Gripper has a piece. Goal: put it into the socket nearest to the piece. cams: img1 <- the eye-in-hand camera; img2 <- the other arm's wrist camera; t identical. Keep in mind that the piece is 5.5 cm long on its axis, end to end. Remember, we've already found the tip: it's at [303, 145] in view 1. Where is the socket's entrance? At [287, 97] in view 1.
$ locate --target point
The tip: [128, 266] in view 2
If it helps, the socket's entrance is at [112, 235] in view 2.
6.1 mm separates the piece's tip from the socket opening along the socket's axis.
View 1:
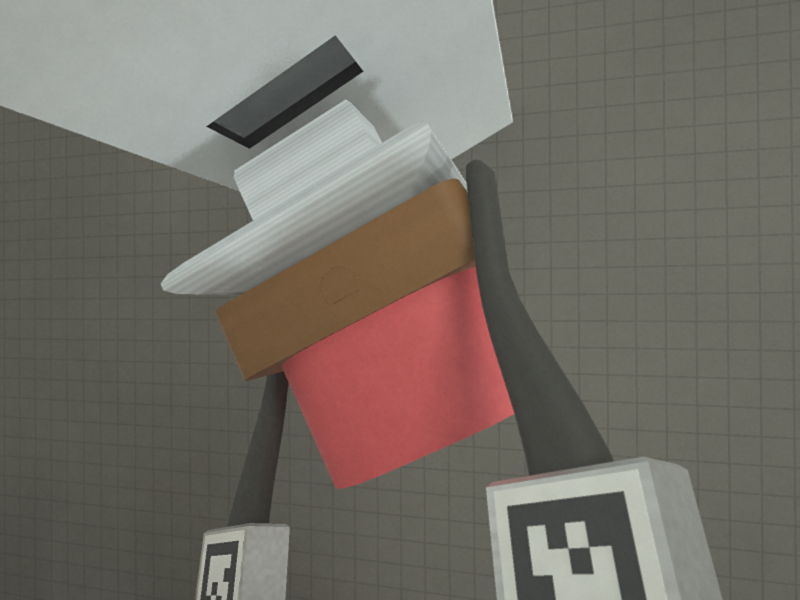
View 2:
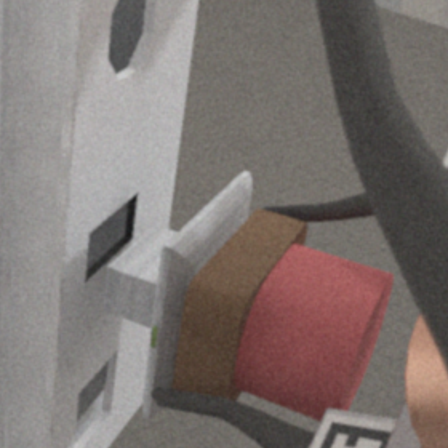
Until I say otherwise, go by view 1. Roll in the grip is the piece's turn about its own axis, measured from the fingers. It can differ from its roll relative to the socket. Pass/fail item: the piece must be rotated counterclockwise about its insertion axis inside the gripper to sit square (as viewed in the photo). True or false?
True

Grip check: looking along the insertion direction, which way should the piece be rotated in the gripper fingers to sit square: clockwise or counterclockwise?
Counterclockwise

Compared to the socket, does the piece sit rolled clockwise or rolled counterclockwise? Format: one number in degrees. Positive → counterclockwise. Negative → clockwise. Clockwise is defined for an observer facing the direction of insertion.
0

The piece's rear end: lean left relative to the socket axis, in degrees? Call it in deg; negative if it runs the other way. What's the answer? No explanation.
+1

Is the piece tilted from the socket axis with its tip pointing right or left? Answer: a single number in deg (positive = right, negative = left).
+1

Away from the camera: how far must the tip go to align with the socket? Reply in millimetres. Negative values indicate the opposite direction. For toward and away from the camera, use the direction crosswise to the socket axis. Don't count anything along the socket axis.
-5

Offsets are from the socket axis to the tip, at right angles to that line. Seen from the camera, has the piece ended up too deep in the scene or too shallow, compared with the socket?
Too deep
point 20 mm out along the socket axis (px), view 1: [340, 199]
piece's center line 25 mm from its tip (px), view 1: [362, 270]
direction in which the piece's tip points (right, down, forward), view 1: [-0.43, -0.89, 0.12]
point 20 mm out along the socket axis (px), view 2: [191, 261]
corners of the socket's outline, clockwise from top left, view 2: [89, 233], [138, 191], [133, 238], [84, 283]
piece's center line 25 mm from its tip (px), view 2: [229, 301]
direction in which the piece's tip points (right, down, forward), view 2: [-0.86, -0.28, 0.42]
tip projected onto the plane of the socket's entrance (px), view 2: [105, 258]
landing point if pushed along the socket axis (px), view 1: [288, 116]

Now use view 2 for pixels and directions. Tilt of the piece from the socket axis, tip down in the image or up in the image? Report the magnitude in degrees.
1° up
